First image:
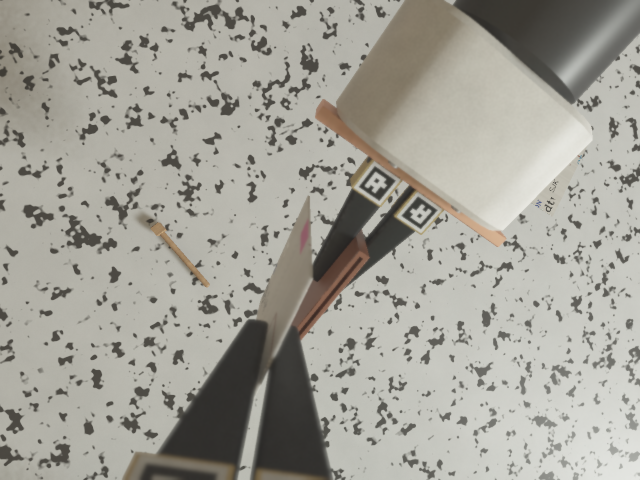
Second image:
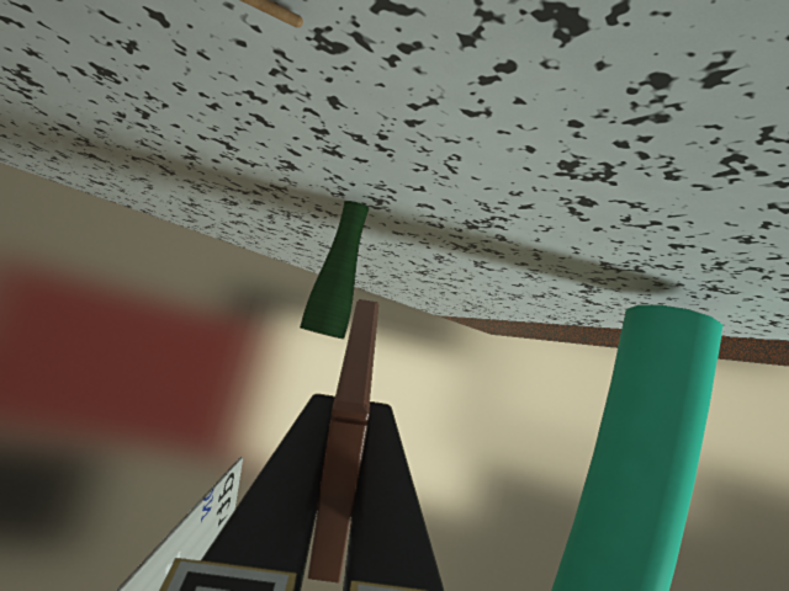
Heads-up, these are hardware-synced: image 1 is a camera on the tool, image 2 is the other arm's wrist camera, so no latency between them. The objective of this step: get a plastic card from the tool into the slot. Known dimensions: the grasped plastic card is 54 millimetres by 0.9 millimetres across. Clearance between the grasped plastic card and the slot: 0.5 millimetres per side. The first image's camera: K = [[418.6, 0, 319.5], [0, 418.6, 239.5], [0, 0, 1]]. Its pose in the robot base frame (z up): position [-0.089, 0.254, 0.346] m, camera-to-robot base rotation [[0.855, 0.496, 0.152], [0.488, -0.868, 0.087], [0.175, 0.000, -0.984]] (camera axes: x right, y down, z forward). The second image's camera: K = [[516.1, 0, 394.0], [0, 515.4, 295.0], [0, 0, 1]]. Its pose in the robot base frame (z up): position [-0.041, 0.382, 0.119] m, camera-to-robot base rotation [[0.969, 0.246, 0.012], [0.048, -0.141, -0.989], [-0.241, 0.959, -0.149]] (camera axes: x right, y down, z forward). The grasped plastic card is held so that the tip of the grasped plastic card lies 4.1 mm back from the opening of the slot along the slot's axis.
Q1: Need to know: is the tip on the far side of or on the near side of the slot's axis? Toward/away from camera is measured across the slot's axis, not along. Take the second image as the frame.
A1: near side
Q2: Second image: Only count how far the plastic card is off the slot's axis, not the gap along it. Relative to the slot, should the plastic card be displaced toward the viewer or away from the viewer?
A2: Away from the viewer
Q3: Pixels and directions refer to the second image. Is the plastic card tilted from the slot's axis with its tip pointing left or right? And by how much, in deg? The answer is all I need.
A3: 3.0° right
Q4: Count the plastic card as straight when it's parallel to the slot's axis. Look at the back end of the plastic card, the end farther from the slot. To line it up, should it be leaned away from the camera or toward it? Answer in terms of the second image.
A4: Away
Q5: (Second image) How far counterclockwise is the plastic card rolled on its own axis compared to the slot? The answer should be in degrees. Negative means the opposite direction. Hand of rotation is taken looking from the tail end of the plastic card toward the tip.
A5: 10.1
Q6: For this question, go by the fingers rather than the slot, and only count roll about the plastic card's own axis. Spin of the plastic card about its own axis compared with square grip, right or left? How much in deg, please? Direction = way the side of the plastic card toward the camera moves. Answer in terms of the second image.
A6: 13.0° right
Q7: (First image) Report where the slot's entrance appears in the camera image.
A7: [327, 299]
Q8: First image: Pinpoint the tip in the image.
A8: [284, 250]
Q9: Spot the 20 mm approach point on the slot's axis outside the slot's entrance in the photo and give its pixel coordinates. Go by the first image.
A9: [328, 324]
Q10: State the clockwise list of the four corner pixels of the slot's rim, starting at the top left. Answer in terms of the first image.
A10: [359, 257], [362, 259], [297, 338], [294, 337]
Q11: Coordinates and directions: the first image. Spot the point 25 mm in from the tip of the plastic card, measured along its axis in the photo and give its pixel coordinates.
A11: [280, 272]
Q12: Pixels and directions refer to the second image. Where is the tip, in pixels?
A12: [188, 514]
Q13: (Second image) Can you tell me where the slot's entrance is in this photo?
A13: [339, 483]
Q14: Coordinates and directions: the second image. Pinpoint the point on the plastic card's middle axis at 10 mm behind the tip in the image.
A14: [182, 552]
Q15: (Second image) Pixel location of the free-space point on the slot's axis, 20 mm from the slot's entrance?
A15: [328, 547]
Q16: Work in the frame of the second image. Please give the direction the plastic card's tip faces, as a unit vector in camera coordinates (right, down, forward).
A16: [0.20, -0.96, -0.20]
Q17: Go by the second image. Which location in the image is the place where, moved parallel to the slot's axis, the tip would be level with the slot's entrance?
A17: [188, 499]
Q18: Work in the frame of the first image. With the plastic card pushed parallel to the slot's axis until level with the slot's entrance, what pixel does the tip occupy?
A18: [284, 246]
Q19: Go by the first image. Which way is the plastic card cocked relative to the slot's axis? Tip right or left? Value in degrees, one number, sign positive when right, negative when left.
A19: -0.9
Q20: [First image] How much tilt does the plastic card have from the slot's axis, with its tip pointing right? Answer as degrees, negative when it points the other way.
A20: -0.9
